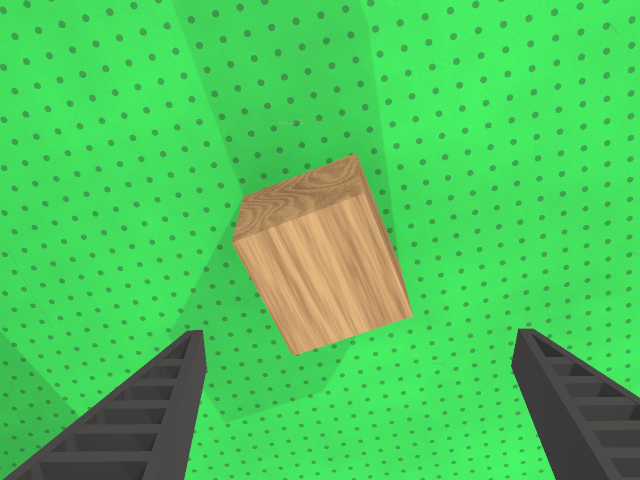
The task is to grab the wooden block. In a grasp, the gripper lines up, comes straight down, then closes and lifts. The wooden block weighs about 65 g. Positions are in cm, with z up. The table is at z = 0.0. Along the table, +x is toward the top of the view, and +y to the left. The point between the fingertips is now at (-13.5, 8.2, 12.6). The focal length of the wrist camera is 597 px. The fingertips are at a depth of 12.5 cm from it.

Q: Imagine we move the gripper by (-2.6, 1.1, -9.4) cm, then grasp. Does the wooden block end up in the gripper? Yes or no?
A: Yes

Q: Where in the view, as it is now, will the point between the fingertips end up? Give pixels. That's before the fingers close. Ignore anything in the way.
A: (309, 246)

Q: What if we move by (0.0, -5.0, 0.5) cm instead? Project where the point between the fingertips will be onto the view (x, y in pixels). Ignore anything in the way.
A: (608, 361)

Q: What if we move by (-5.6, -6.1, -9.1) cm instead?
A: (494, 314)
